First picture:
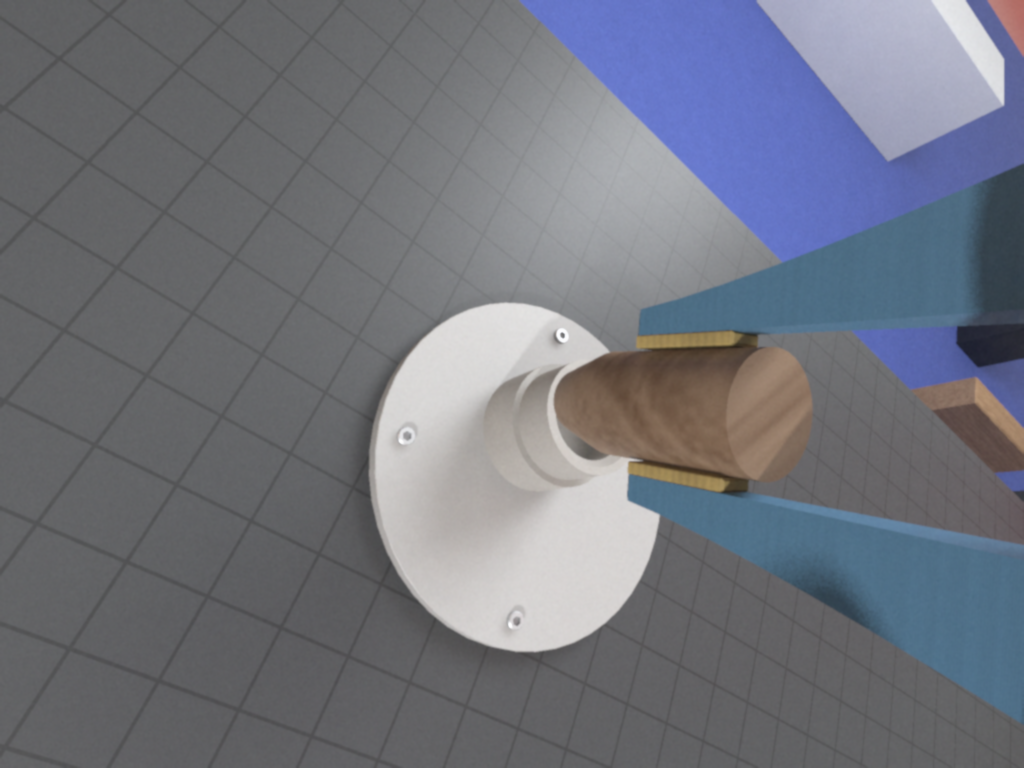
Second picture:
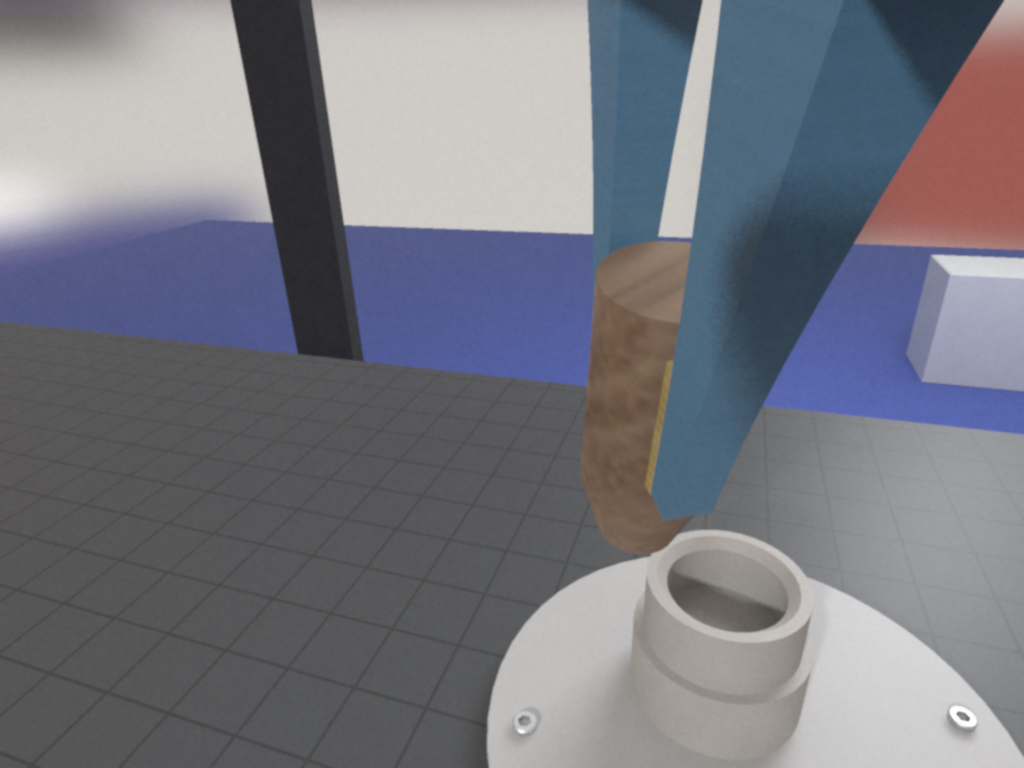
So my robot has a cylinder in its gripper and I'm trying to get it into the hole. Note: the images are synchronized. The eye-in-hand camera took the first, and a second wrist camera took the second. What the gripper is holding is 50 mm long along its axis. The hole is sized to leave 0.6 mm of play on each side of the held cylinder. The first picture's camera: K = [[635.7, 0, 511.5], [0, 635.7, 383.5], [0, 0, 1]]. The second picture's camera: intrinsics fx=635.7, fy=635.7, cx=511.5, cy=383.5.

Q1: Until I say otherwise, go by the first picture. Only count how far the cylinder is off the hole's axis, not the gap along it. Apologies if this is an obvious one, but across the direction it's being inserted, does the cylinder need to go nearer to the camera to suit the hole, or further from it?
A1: further
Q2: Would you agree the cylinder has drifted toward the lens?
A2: Yes
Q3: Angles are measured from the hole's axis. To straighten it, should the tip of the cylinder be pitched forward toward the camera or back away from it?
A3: The tip should be pitched forward toward the camera.
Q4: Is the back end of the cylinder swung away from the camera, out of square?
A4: No
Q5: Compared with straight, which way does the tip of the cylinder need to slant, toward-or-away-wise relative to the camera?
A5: Toward the camera
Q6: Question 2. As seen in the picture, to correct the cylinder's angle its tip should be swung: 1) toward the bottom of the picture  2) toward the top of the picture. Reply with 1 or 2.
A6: 1
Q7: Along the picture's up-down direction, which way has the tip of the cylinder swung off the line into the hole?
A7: Upward
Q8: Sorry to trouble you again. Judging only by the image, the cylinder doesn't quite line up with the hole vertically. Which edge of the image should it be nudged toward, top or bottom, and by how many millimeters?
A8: Bottom, 4.8 mm
